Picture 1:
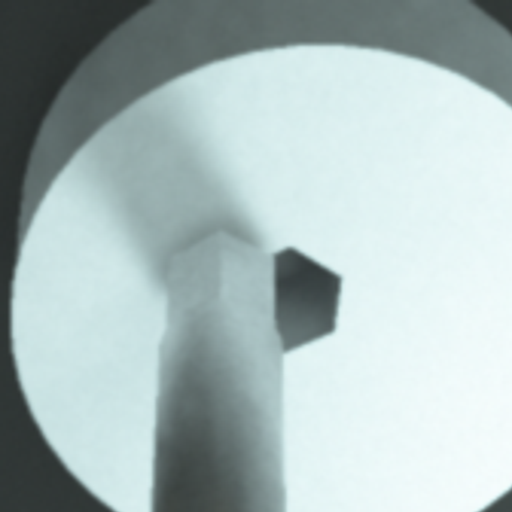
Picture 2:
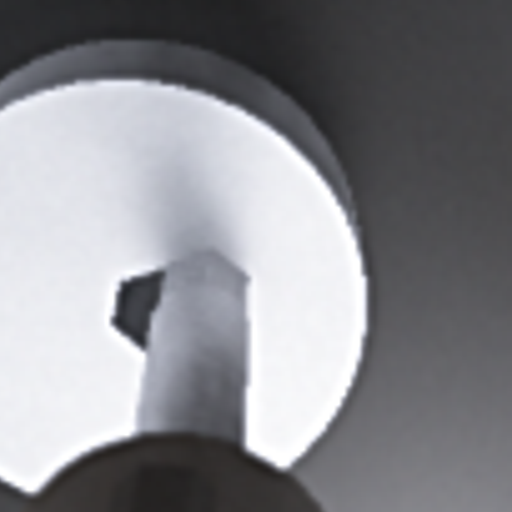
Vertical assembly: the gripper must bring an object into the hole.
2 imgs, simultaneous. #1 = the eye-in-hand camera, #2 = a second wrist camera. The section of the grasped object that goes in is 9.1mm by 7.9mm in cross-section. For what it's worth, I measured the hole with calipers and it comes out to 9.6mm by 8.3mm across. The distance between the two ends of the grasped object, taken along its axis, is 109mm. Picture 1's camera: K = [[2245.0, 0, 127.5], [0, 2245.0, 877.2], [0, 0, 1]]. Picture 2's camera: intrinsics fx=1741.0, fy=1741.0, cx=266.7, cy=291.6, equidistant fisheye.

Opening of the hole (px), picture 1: [284, 302]
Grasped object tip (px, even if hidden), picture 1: [221, 280]
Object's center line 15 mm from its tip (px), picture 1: [220, 394]
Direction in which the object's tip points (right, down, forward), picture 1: [0.04, -0.72, 0.69]
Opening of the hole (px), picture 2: [156, 312]
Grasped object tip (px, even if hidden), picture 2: [205, 289]
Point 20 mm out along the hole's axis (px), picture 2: [140, 408]
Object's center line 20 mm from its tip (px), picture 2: [195, 379]
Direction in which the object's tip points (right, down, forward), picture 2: [0.01, -0.38, 0.93]
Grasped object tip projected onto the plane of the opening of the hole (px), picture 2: [205, 288]
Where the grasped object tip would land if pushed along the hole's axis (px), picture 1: [221, 278]
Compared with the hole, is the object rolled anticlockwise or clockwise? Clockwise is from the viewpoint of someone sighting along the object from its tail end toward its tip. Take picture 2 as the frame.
Anticlockwise
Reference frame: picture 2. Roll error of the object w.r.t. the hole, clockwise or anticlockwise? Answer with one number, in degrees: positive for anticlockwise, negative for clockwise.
4.9
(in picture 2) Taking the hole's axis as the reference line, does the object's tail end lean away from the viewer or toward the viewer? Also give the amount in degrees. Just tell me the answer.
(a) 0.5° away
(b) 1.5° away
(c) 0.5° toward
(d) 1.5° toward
d
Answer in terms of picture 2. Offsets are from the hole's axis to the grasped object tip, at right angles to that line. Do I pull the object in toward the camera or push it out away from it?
Push it out away from the camera, 3.1 mm.
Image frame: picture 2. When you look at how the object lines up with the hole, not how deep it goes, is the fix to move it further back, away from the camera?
Yes
